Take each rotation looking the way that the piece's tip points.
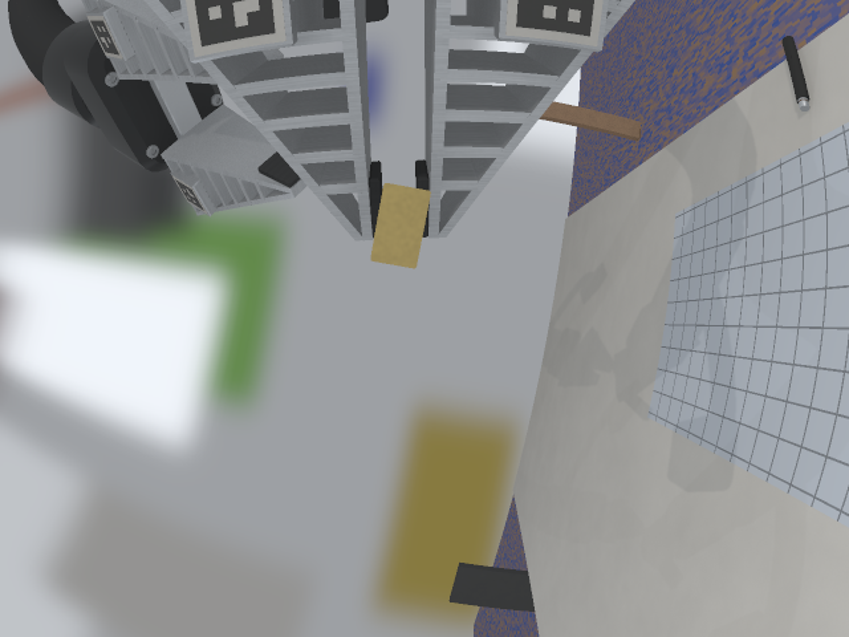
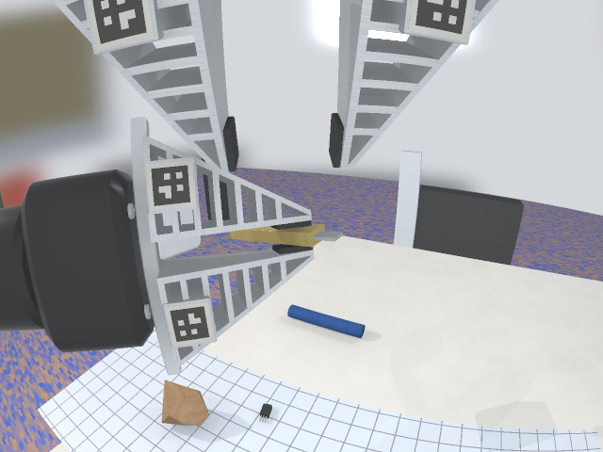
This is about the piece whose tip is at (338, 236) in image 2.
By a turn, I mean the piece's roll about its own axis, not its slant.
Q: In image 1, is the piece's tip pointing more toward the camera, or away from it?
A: Away
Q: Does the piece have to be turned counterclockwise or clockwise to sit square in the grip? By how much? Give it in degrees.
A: Counterclockwise, 12.2 degrees
